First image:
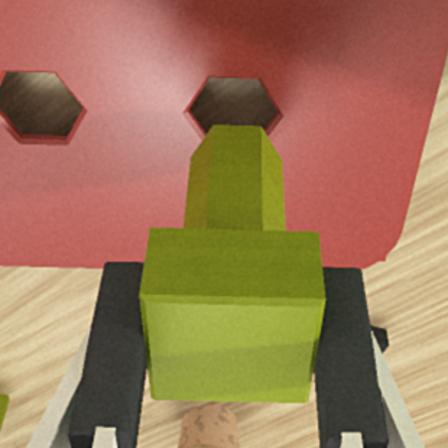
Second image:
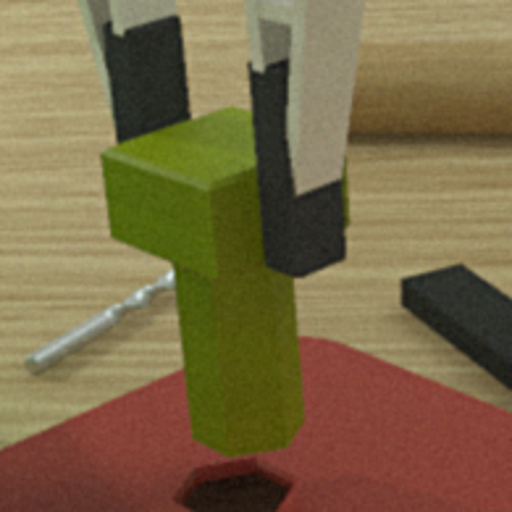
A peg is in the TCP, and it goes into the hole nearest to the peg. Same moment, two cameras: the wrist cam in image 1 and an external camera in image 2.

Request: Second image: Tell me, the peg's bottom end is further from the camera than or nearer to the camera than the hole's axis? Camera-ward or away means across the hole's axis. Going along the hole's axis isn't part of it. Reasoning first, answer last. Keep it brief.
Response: The second image: tip at [248, 429], hole at [235, 489]
The first image: tip at [236, 158], hole at [233, 115]
Let g be the gap along the axis, d the offset away from the second image's camera, and s the offset to the right in the second image
s ≈ 3.7 mm
In the second image it looks 11.0 mm out along the axis: 0.86 g + 0.5 d = 11.0
In the first image it looks 1.2 mm across the axis (right is positive): 0.8 d - 0.6 s = 1.2
Solving: g = 10.3 mm, d = 4.3 mm
Answer: further

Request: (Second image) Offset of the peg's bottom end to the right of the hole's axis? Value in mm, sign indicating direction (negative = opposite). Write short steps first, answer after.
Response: Tip at [248, 429], hole at [235, 489]
Gap along the axis ≈ 10.3 mm
Pushed straight in, it lands at [253, 476]
Its miss has a component of 18.9 px to the right
Scale that way ≈ 5.17 px/mm
Offset = 18.9 / 5.17 = 3.7 mm
Answer: +3.7

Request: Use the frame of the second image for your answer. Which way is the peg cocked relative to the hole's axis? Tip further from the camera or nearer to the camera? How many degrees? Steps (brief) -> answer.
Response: If it were straight, the peg would be seen about 62° from end-on
It's seen about 62° from end-on
Its rear end leans 62 - 62 = 0°
Answer: 0°
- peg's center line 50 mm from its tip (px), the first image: [232, 320]
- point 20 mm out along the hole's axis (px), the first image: [231, 165]
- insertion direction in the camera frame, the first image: [0.01, -0.68, 0.73]
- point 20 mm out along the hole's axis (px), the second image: [226, 397]
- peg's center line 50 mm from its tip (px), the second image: [225, 185]
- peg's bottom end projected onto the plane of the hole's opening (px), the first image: [237, 133]

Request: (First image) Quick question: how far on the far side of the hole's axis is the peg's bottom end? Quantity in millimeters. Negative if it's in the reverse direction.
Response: +5.4
